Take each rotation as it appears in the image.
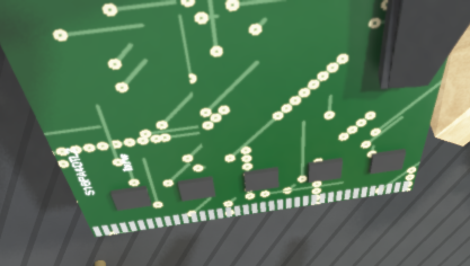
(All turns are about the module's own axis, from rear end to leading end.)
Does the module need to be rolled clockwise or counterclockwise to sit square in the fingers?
clockwise
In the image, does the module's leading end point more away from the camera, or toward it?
away
